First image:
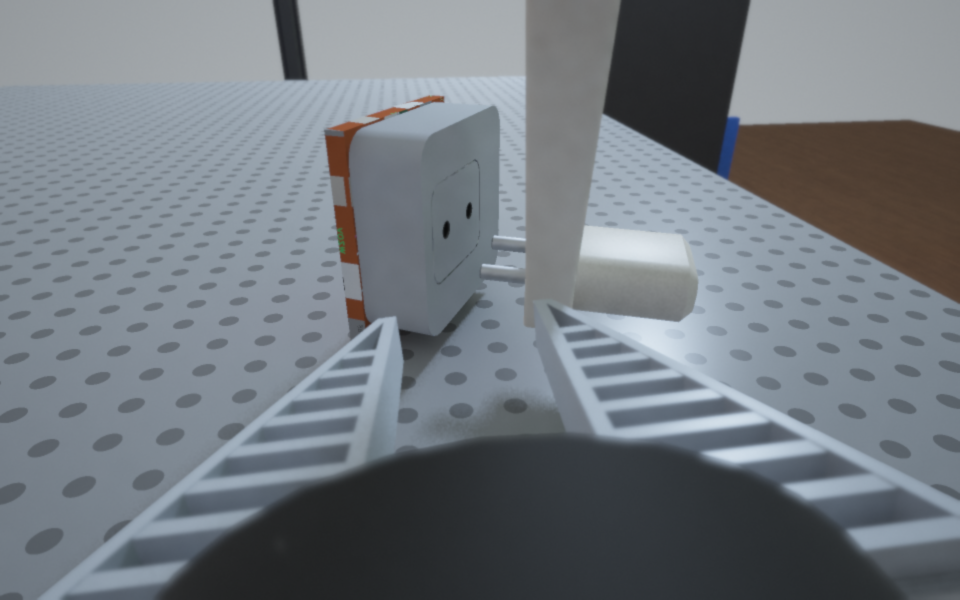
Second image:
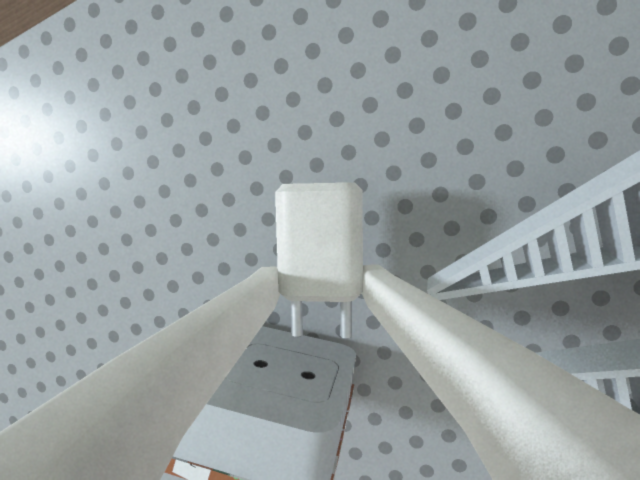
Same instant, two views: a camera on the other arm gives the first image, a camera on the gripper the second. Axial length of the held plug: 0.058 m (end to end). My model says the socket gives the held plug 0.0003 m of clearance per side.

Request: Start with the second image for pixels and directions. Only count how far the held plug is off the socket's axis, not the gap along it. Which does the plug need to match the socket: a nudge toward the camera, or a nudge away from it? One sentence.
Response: It needs a nudge toward the camera.
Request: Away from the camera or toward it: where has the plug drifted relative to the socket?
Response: Away from it
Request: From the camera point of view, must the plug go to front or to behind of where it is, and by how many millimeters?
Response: To front, 3.5 mm
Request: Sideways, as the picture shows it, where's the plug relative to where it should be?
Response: Too far right
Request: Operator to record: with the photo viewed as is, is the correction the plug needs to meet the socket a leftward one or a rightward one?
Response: Leftward
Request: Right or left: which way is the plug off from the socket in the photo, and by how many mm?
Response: Right, 12.5 mm
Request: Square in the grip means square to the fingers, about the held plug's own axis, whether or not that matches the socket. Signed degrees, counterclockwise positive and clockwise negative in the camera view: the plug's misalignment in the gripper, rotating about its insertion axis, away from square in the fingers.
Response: -8°
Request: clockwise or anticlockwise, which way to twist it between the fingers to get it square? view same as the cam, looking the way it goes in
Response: anticlockwise
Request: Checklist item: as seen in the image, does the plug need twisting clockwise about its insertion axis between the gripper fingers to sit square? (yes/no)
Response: No
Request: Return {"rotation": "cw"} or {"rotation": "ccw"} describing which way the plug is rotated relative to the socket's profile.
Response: {"rotation": "ccw"}
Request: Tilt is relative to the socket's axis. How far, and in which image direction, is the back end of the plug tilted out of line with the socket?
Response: 9° to the left
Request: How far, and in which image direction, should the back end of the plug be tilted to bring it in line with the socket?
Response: 9° to the right
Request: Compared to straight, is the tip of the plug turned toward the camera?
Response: Yes
